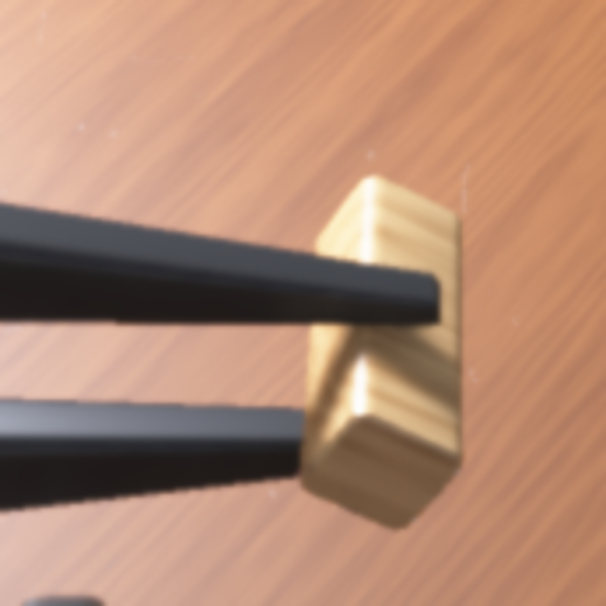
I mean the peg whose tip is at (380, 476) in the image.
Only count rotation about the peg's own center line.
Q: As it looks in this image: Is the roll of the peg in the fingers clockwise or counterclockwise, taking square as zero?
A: Clockwise
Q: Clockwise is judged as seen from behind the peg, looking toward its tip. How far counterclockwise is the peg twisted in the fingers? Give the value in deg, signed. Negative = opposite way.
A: 29
